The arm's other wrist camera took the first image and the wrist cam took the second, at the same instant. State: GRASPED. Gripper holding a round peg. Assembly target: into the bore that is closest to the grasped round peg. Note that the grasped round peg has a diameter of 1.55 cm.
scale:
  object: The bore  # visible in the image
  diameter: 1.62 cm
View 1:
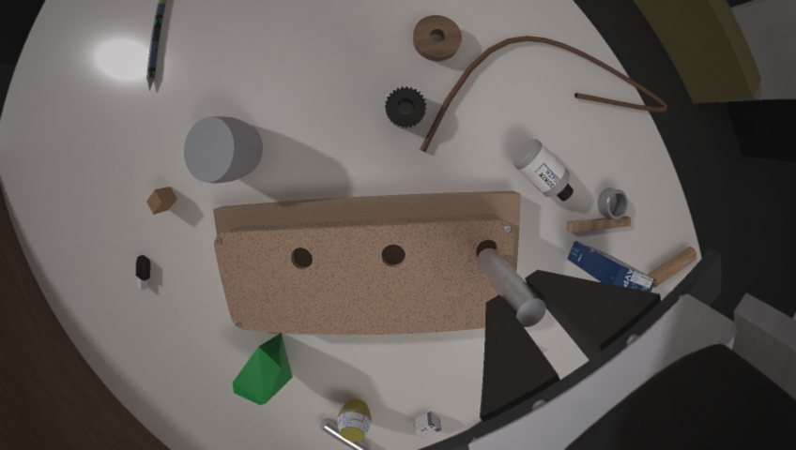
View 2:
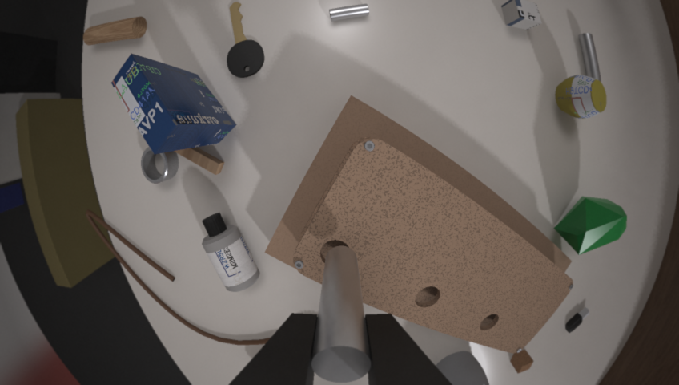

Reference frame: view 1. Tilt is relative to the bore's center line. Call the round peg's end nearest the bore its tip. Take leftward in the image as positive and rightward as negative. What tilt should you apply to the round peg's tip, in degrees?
-2°

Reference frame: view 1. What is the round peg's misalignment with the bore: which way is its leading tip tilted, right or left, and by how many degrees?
Left, 2 degrees

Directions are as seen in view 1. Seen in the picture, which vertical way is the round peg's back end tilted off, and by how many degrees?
Down, 3°

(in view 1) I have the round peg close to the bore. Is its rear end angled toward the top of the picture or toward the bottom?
Bottom

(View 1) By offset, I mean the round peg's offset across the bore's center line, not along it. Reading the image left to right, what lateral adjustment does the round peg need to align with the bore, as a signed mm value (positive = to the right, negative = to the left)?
+1.9 mm

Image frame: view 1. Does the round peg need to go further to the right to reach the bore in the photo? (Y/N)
Y

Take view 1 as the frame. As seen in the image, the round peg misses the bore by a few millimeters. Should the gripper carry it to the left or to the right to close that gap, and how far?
To the right, 1.9 mm

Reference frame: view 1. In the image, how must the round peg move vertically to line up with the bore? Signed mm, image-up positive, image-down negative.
+2.7 mm

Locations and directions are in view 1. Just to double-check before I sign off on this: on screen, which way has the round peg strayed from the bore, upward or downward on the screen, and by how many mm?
Downward, 2.7 mm

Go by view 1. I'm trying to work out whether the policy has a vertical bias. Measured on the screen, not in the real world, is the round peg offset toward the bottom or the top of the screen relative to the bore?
Bottom
